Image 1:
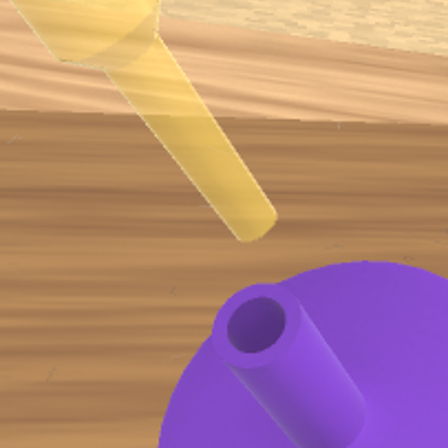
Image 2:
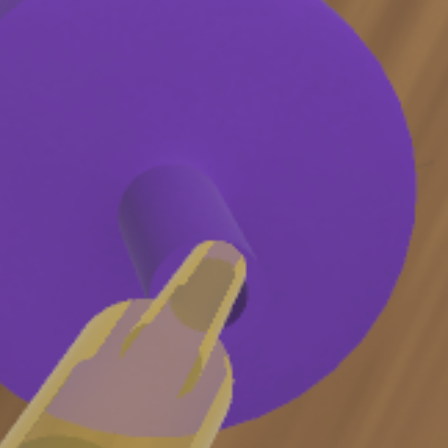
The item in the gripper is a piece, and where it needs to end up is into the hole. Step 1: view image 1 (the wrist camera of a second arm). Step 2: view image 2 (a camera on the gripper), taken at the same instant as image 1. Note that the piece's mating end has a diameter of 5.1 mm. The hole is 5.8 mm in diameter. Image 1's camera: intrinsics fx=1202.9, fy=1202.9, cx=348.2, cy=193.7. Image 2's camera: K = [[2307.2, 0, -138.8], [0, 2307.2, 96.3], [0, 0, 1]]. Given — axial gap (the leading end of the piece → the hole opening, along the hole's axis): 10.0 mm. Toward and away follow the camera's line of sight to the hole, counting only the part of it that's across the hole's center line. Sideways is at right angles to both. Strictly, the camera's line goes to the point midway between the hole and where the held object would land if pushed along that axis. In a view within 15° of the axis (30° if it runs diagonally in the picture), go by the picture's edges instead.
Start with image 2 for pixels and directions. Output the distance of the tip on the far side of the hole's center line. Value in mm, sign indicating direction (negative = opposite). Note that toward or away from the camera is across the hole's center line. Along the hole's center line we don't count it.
-5.2
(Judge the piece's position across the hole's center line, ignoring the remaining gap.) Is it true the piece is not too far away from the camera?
Yes
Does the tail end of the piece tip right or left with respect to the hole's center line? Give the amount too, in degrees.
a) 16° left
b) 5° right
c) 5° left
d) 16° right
a
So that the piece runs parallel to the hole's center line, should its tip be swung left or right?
left
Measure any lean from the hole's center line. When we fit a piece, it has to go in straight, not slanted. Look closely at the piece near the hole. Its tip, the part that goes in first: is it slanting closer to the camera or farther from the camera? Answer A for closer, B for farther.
B
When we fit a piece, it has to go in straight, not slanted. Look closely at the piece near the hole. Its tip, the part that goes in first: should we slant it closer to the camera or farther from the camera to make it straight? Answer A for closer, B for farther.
A
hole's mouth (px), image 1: [256, 324]
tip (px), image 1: [256, 224]
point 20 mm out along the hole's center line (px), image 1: [167, 207]
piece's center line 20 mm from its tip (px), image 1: [128, 49]
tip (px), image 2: [216, 268]
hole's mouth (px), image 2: [208, 295]
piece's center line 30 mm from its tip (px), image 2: [126, 417]
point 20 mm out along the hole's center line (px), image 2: [253, 391]
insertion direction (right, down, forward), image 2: [0.00, -0.23, 0.97]
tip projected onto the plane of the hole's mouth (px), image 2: [196, 226]
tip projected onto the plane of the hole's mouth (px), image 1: [294, 281]
